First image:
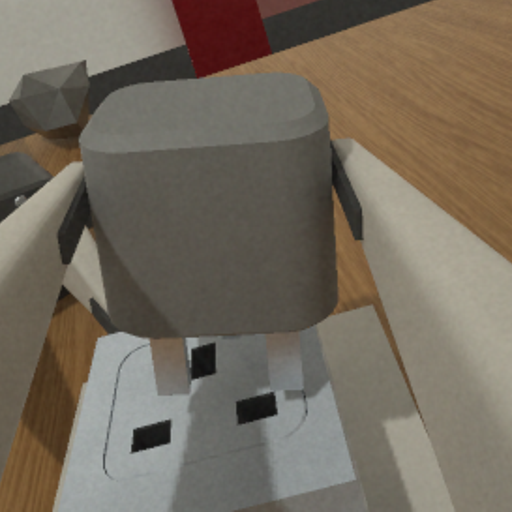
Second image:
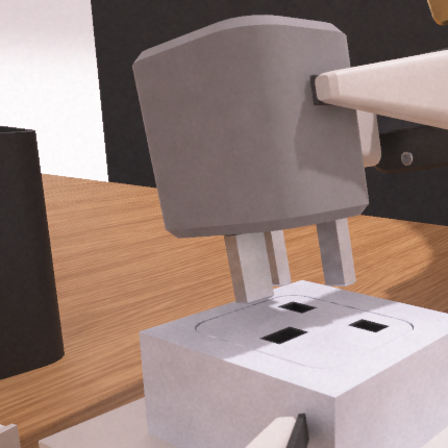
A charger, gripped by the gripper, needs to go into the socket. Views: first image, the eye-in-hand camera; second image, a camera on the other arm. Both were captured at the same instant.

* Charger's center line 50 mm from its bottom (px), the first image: (207, 132)

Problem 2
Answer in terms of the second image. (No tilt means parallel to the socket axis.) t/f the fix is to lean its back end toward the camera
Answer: true

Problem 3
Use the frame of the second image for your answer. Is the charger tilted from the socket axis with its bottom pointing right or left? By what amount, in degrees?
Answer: Right, 9°

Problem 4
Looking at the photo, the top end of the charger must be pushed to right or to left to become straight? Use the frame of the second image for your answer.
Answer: right

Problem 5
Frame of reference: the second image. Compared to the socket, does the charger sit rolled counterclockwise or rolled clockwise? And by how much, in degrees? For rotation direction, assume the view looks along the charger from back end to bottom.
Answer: Clockwise, 4°

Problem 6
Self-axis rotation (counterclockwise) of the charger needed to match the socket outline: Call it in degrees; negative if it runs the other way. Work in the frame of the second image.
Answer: 4
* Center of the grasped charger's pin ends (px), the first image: (231, 352)
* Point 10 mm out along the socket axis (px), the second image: (306, 285)

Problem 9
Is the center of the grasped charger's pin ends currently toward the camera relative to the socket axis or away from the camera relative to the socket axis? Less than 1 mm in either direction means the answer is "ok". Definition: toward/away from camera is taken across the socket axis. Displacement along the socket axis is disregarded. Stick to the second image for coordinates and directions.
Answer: Away
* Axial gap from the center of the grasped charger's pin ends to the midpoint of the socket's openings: 6.4 mm
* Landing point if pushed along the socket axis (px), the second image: (280, 319)
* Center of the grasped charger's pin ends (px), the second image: (279, 293)
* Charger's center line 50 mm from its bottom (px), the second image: (242, 72)
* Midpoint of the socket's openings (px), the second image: (306, 326)
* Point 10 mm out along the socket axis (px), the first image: (189, 348)
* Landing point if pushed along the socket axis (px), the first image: (239, 376)
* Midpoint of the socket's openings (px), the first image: (203, 385)

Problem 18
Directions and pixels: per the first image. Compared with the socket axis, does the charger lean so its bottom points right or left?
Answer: Left

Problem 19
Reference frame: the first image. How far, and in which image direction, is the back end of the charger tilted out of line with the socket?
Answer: 11° to the right
